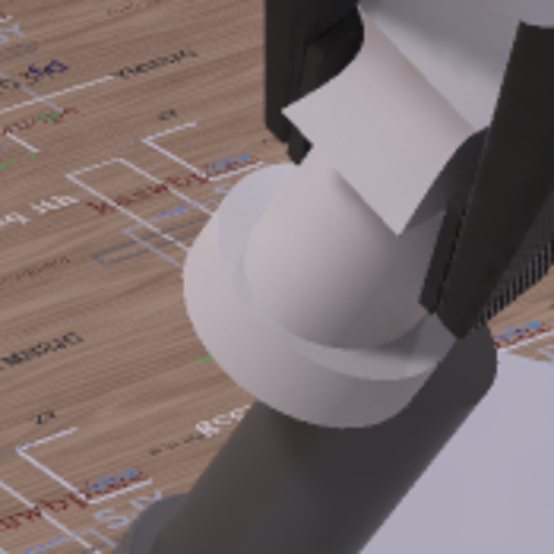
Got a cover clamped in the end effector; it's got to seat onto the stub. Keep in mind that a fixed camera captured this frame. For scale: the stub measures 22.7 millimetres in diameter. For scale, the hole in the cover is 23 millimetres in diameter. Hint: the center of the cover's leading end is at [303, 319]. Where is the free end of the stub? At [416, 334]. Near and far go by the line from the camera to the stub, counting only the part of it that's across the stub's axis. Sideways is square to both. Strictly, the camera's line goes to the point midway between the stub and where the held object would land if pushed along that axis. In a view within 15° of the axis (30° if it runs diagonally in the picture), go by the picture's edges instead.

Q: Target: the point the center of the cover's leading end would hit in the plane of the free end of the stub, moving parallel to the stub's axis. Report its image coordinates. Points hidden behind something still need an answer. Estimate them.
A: [296, 329]

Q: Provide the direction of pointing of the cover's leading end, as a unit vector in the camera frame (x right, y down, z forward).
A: [-0.42, 0.60, 0.68]

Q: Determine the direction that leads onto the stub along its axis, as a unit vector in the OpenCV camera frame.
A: [-0.41, 0.59, 0.69]

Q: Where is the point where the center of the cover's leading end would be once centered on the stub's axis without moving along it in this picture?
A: [423, 325]

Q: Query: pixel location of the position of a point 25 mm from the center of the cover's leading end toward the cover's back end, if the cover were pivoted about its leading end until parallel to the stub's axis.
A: [393, 196]

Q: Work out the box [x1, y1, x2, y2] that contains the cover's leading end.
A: [182, 213, 422, 429]

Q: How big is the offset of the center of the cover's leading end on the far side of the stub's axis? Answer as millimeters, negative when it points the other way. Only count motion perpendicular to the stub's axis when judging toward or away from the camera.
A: -12

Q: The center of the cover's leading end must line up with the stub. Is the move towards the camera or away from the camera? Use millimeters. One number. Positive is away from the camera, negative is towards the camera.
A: +12

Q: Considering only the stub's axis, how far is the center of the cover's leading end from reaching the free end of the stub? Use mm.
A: 2 mm

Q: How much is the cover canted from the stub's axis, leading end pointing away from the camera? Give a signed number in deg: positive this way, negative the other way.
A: -1

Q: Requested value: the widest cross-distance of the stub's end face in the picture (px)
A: 182

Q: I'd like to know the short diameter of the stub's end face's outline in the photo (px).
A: 123

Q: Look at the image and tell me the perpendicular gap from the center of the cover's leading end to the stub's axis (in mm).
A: 17
